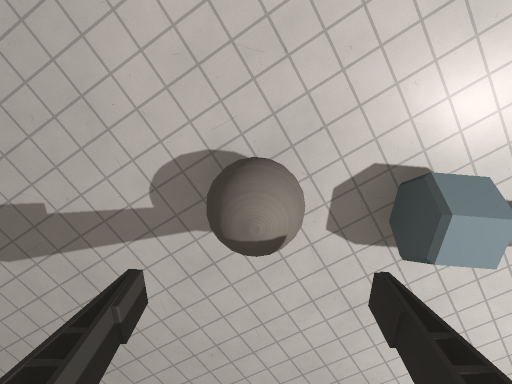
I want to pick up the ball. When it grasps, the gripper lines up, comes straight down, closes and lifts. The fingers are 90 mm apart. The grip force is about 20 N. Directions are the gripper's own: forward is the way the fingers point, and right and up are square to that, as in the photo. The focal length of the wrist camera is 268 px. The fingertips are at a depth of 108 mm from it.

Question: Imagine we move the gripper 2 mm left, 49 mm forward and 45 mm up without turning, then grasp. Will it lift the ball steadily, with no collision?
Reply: No.

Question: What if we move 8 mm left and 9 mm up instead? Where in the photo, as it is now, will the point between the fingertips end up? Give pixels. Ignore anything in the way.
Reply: (237, 267)

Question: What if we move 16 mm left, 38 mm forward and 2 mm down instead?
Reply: (229, 242)
